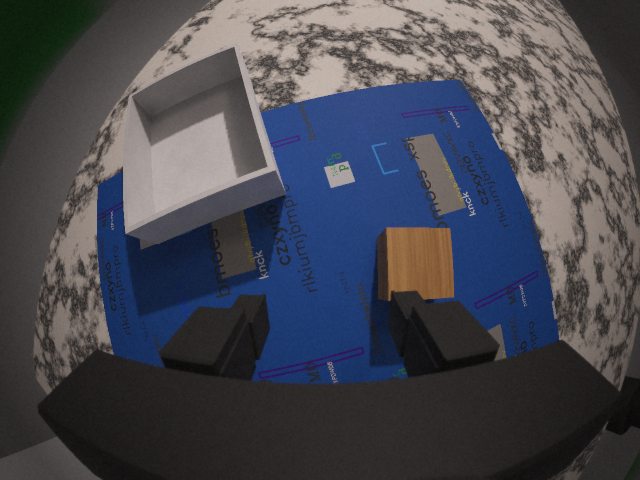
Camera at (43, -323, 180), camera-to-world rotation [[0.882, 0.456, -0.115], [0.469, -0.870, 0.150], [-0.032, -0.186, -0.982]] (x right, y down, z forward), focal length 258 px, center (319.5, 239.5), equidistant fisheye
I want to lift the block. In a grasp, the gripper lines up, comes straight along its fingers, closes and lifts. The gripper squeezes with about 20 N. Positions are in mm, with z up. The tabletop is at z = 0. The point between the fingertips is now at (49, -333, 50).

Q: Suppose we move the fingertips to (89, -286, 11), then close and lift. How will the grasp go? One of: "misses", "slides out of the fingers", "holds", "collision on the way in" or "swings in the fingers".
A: holds

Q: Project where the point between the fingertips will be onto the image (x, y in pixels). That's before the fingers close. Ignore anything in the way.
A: (413, 269)

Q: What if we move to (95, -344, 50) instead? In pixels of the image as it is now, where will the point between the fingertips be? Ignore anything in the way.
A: (396, 366)

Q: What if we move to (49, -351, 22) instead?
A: (315, 332)

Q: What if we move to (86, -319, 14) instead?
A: (389, 313)
